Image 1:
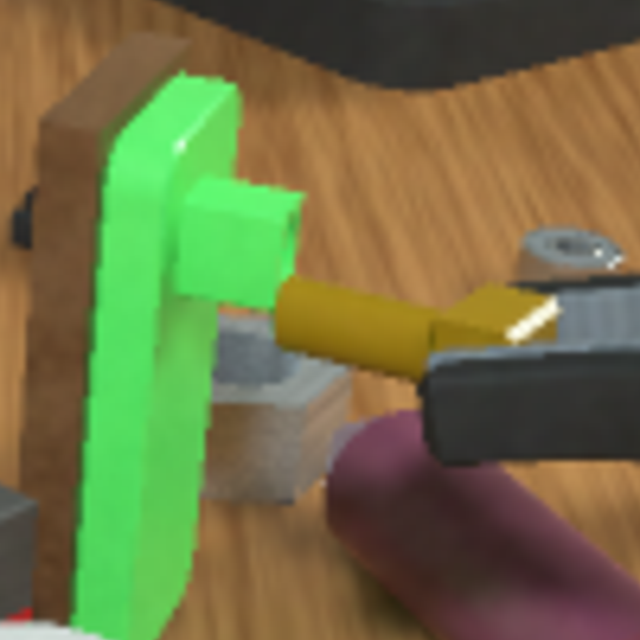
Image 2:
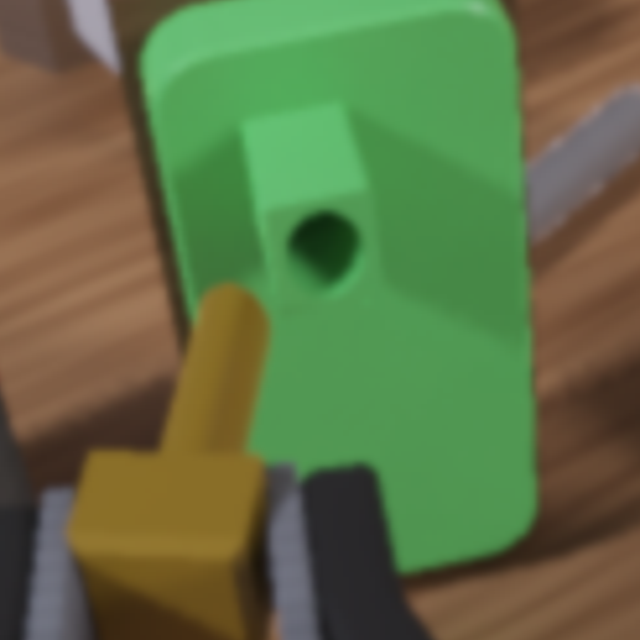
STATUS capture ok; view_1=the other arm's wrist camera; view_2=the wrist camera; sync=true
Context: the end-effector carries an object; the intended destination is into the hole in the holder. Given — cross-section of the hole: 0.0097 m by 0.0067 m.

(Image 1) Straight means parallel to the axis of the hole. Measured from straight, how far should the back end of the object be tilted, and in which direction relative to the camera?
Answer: 17°, away from the camera

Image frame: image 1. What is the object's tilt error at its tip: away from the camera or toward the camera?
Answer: The tip is off by 17° away from the camera.

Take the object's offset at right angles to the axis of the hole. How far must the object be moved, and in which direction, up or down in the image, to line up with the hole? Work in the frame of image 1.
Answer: 6.8 mm up

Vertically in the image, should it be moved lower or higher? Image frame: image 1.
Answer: Higher

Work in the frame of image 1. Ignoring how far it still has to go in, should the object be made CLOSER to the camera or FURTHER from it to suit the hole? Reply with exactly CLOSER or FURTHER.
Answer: FURTHER

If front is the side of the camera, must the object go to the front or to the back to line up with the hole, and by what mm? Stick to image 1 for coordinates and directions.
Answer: To the back, 6.2 mm.
